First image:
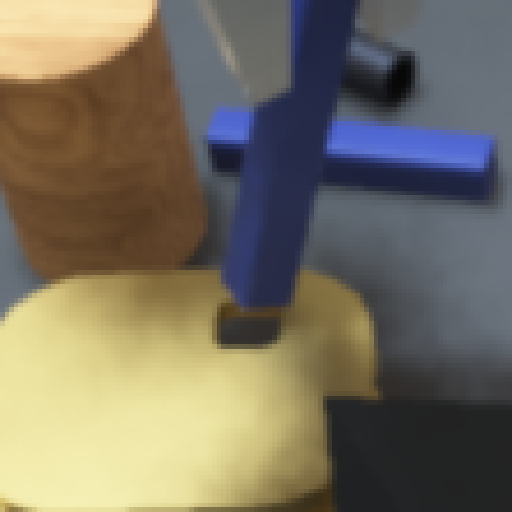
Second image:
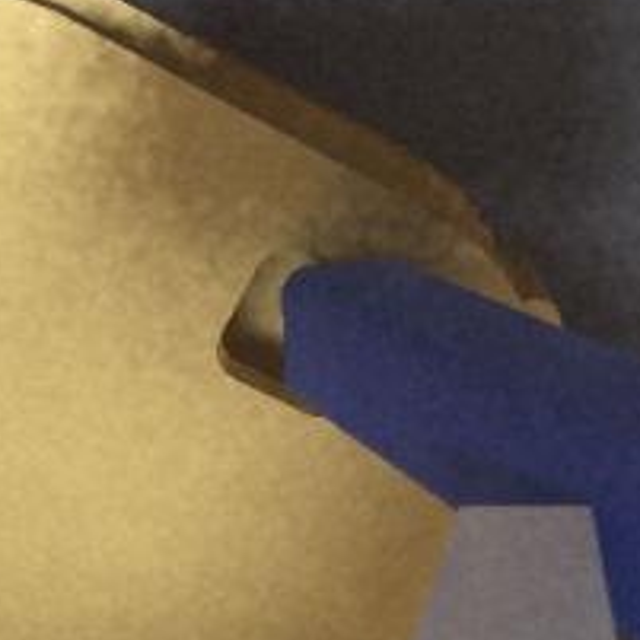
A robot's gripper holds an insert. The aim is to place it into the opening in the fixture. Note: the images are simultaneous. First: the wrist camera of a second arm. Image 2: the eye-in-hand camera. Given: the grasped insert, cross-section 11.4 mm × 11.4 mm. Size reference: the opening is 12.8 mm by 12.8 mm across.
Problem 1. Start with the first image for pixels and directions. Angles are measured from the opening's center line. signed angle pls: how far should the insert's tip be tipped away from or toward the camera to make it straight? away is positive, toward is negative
+10°

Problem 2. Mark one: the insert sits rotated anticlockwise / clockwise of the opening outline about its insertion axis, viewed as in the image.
anticlockwise

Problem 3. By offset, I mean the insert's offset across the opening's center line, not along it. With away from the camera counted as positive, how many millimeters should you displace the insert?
-3.0 mm

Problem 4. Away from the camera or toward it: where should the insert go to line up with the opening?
Toward it
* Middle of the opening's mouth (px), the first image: (247, 323)
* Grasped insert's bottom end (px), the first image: (256, 292)
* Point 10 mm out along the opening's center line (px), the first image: (239, 285)
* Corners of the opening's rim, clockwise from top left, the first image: (217, 300), (283, 297), (279, 347), (212, 350)
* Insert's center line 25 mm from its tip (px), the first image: (280, 174)
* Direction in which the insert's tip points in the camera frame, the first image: [-0.25, 0.72, 0.64]
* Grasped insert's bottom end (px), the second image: (346, 327)
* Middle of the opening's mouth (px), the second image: (304, 335)
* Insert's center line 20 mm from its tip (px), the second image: (456, 388)
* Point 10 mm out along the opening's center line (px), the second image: (302, 373)
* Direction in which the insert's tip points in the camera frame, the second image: [-0.46, -0.21, 0.86]
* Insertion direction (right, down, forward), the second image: [-0.09, -0.29, 0.95]
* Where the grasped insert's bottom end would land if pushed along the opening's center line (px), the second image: (345, 311)
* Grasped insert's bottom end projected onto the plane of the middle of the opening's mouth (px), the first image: (260, 309)

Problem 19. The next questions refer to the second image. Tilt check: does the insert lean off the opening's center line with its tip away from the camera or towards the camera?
Away

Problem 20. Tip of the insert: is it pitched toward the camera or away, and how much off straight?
Away, 4°
